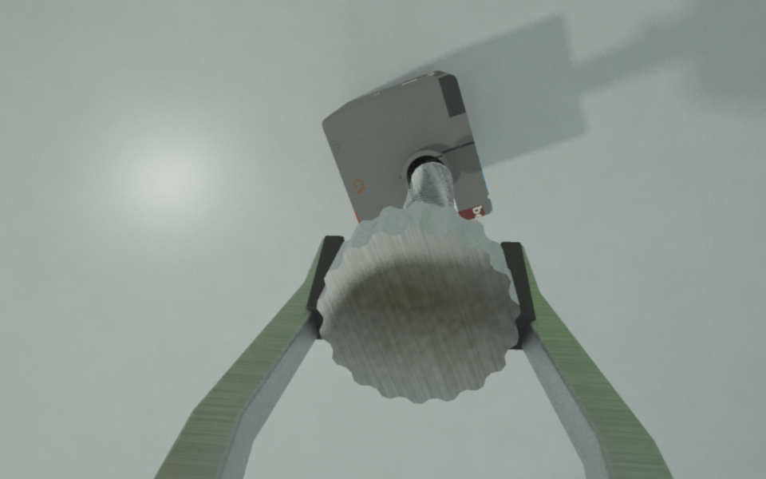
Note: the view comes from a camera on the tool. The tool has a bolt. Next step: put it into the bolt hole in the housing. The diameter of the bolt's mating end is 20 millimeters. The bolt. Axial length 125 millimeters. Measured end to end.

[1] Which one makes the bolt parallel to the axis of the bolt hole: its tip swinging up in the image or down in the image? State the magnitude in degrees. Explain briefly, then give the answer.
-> Tip at (432, 181)
50 mm back along its center line: (428, 217)
If it were straight, that would be at (438, 213)
The difference has a component of 4.1 px down in the image
At about 2.54 px/mm, that's 4.1 / 2.54 = 1.6 mm
Its tail end leans asin(1.6 / 50) = 2° that way, so its tip points up in the image
Answer: 2° down

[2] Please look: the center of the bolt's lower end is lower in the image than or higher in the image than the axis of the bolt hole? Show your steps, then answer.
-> Tip at (432, 181), bolt hole at (426, 175)
Gap along the axis ≈ 19.3 mm
Pushed straight in, it lands at (430, 172)
Its miss has a component of 2.3 px up in the image
Scale that way ≈ 1.93 px/mm
Offset = 2.3 / 1.93 = 1.2 mm
Answer: Higher
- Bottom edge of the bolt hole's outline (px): (426, 194)
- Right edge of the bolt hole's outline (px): (446, 175)
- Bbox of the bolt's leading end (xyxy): [412, 163, 451, 200]
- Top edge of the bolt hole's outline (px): (427, 155)
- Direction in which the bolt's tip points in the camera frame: [0.12, -0.37, 0.92]
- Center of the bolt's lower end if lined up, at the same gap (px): (428, 184)
